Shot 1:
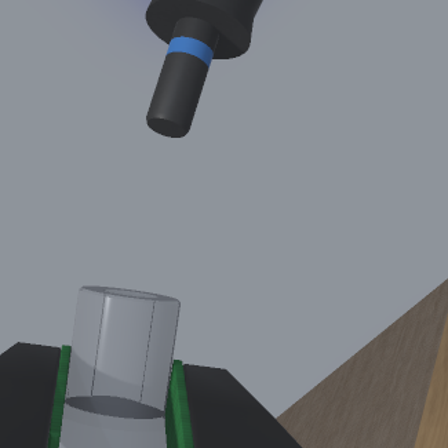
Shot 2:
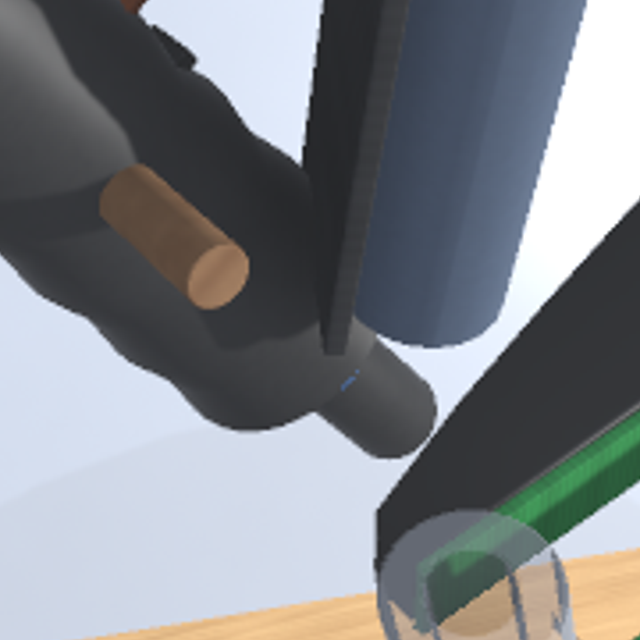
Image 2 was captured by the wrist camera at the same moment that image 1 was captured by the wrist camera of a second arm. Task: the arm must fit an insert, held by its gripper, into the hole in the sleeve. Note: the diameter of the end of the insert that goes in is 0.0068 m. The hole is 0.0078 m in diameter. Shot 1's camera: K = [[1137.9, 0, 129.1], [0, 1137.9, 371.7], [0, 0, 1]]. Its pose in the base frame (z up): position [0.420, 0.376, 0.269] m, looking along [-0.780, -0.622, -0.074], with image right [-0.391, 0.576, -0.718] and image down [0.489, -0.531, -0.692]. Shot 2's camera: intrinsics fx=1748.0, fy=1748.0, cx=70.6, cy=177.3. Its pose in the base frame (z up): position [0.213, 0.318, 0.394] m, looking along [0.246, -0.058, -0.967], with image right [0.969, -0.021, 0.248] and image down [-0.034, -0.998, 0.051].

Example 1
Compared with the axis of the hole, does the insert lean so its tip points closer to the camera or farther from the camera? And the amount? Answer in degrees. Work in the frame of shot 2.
1 degree farther
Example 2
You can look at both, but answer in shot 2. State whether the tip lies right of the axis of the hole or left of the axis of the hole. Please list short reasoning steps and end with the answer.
Tip at (399, 420), hole at (470, 590)
Gap along the axis ≈ 25.2 mm
Pushed straight in, it lands at (440, 585)
Its miss has a component of 28.1 px left
Scale that way ≈ 12.24 px/mm
Offset = 28.1 / 12.24 = 2.3 mm
Answer: left
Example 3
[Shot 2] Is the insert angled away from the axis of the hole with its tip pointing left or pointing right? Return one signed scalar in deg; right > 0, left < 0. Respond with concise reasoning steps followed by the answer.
Tip at (399, 420)
30 mm back along its center line: (163, 220)
If it were straight, that would be at (331, 149)
The difference has a component of 181.1 px left
At about 16.34 px/mm, that's 181.1 / 16.34 = 11.1 mm
Its rear end leans asin(11.1 / 30) = 22° that way, so its tip points right
Answer: +22
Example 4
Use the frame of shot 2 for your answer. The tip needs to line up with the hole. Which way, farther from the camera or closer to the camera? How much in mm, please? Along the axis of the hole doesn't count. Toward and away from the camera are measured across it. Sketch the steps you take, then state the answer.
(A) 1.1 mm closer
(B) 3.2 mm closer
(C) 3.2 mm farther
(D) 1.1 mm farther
Shot 2: tip at (399, 420), hole at (470, 590)
Shot 1: tip at (166, 128), hole at (130, 293)
Let g be the gap along the axis, d the offset away from shot 2's camera, and s the offset to the right in shot 2
s ≈ -2.3 mm
In shot 2 it looks 12.7 mm out along the axis: 0.47 g + 0.88 d + 0.01 s = 12.7
In shot 1 it looks 25.2 mm out along the axis: 1.0 g - 0.04 d - 0.07 s = 25.2
Solving: g = 25.1 mm, d = 1.1 mm
Answer: A
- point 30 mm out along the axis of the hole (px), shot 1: (157, 92)
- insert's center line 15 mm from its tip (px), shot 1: (194, 39)
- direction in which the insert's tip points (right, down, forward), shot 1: [-0.29, 0.94, -0.19]
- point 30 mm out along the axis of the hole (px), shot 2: (424, 387)
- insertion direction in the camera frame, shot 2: [0.27, 0.65, 0.71]
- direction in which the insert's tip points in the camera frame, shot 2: [0.60, 0.50, 0.62]
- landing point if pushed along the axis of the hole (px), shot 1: (143, 294)
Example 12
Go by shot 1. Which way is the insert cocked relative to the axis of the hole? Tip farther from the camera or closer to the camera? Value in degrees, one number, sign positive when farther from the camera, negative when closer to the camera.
-20
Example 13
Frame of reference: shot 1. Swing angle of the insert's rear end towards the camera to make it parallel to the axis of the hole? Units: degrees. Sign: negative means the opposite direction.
+20
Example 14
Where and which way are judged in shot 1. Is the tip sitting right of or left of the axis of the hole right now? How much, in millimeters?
2.0 mm right
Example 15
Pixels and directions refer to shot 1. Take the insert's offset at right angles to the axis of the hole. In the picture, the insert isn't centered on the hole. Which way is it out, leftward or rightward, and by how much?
Rightward, 2.0 mm
